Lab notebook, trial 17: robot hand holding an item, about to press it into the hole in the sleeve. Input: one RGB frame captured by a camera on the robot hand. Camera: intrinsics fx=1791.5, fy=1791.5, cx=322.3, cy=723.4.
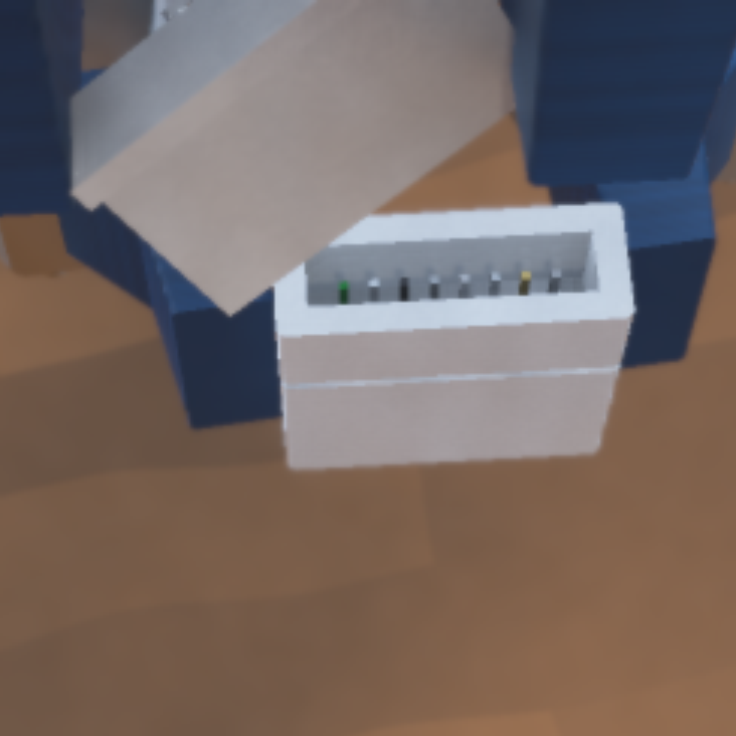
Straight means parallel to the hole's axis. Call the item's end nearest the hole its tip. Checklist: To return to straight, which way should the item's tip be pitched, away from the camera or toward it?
The tip should be pitched 4° toward the camera.

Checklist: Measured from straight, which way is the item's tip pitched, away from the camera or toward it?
The tip is pitched 4° away from the camera.

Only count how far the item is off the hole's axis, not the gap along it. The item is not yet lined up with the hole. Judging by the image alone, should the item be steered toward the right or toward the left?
Toward the right

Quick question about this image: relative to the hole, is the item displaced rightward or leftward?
It's displaced leftward.

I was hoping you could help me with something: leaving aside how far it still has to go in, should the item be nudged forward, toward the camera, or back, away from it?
back

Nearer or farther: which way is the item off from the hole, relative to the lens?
Nearer

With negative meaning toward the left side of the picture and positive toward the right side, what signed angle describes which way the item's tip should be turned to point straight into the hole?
-26°

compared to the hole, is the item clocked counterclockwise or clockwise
counterclockwise

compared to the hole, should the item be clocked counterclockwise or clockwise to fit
clockwise

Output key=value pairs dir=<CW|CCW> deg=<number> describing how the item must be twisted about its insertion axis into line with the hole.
dir=CW deg=21
